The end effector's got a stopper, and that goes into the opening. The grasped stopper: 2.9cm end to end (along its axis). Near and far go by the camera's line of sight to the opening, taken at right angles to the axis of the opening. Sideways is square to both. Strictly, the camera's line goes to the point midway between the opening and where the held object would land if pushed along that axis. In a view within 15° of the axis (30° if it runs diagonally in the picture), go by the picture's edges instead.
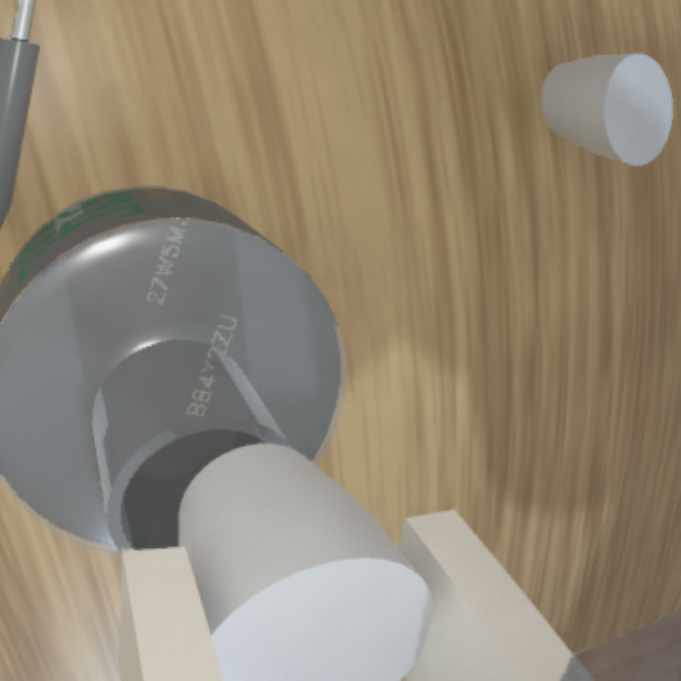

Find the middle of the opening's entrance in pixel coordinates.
[207, 505]
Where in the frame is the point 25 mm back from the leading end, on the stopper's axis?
[307, 632]
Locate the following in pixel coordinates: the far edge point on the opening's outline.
[232, 564]
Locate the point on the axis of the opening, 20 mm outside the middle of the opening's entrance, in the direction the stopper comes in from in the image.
[239, 592]
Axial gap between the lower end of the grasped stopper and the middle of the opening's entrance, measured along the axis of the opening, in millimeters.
9 mm
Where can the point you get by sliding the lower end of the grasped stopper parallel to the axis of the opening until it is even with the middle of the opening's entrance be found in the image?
[235, 473]
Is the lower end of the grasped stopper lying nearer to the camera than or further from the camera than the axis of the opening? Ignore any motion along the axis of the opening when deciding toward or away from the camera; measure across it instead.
Nearer
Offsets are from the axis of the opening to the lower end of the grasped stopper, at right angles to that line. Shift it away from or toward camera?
Away
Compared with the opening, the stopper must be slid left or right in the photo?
Left
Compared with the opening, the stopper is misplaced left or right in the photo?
Right
